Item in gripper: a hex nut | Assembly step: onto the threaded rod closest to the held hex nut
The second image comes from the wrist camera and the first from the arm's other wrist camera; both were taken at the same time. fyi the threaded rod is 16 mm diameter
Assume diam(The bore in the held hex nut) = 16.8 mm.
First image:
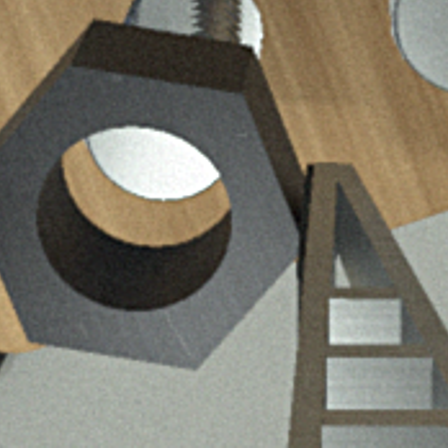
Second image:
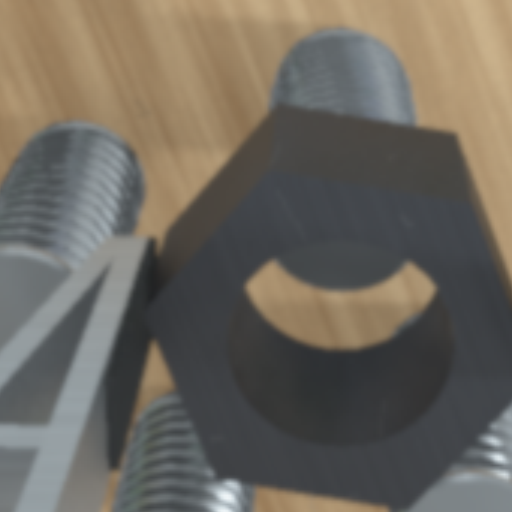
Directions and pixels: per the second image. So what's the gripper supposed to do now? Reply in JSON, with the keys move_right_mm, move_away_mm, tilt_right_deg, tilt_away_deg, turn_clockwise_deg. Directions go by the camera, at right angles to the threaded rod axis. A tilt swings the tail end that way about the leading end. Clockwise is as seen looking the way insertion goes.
{"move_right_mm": 0.1, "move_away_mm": 0.2, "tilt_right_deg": 0, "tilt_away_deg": 0, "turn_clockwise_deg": 0}
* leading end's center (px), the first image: (153, 161)
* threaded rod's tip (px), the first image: (161, 128)
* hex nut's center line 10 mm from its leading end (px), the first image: (139, 203)
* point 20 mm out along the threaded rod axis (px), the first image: (135, 211)
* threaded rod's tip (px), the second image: (341, 217)
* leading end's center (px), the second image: (340, 257)
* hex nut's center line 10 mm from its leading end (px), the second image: (340, 320)
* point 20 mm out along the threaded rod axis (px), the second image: (341, 336)
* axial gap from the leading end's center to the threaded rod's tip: 8.0 mm
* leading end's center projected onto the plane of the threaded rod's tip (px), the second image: (340, 215)
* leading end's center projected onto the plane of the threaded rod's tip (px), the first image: (163, 130)
